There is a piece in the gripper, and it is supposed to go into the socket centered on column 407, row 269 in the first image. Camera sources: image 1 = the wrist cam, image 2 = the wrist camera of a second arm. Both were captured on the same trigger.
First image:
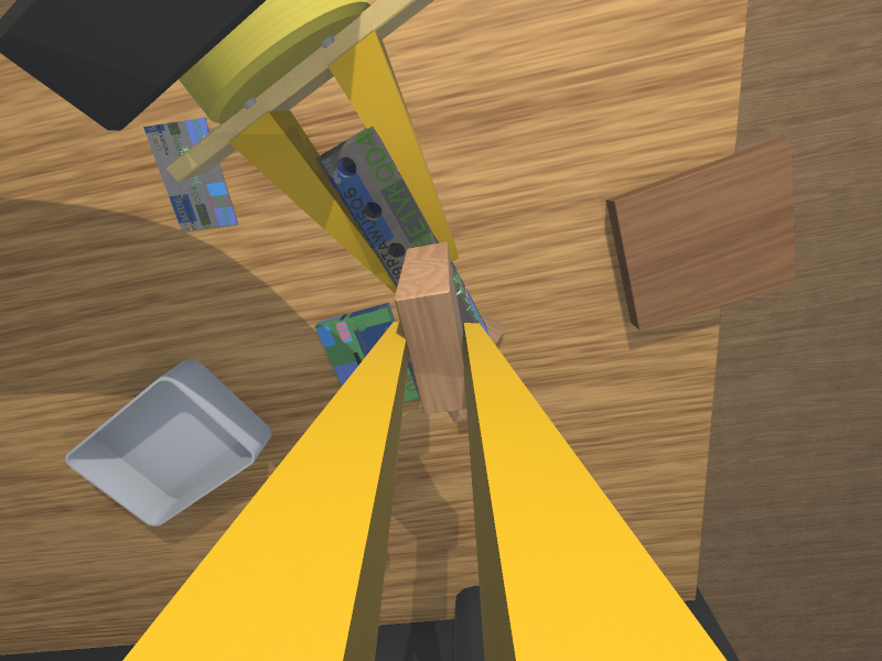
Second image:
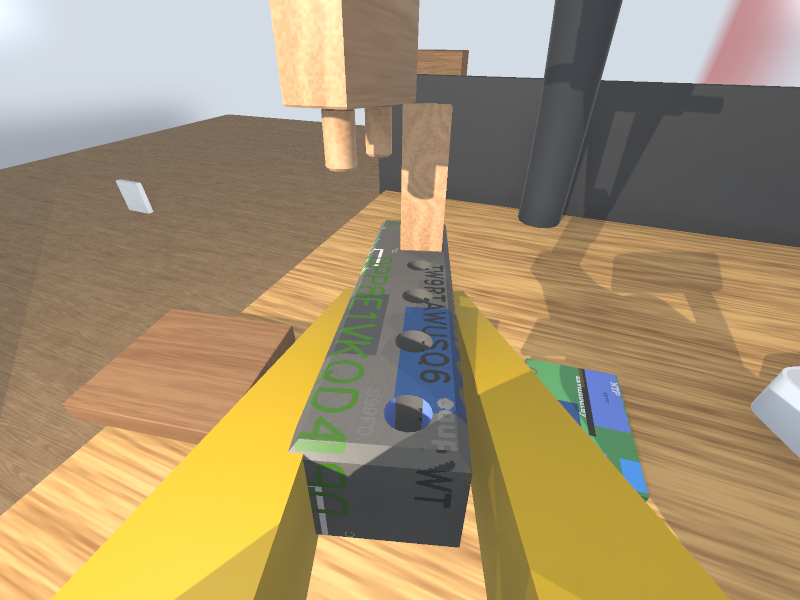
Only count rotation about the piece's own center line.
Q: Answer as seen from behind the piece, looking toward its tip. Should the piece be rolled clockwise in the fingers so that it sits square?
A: yes

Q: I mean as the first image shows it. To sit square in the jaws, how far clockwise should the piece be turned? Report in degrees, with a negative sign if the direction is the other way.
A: 11.6

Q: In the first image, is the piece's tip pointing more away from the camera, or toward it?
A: away
